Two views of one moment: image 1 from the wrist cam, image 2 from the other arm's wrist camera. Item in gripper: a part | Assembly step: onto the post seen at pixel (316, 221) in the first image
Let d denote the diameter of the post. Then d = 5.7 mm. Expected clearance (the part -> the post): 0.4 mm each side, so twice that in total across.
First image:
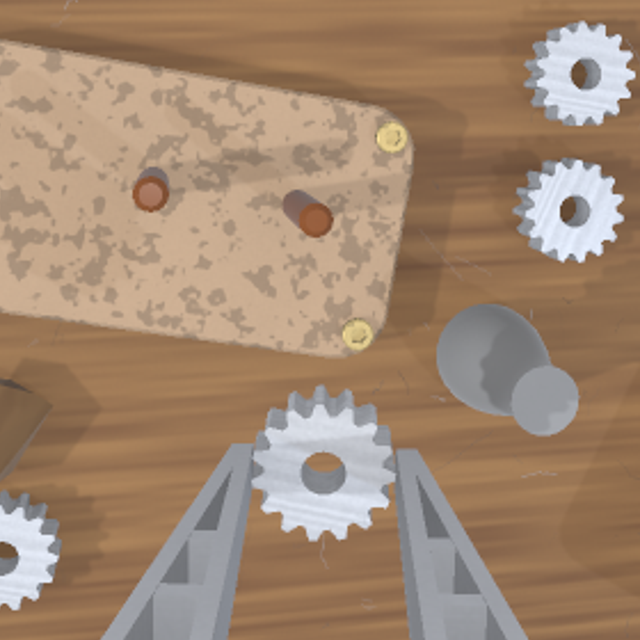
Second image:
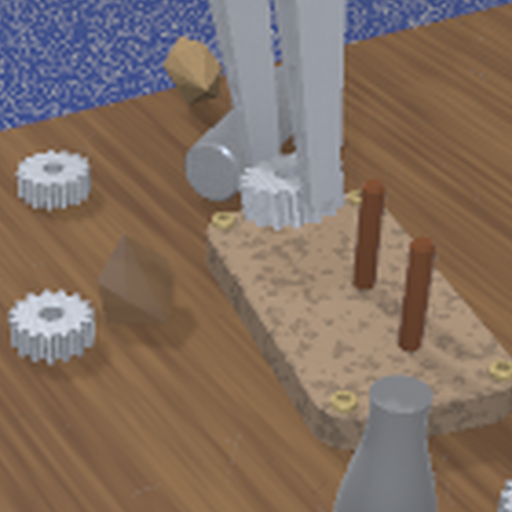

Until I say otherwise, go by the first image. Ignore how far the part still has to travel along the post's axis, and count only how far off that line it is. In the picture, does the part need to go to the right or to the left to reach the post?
It needs to go to the right.

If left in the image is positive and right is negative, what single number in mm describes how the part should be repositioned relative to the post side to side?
-1 mm

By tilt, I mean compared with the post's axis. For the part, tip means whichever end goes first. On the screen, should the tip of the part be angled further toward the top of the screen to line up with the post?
No

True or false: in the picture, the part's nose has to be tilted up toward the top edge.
False

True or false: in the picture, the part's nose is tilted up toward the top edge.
True

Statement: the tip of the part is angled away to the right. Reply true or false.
true

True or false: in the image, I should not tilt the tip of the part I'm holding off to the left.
False

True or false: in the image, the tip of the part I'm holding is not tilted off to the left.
True

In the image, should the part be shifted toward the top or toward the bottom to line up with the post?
Toward the top
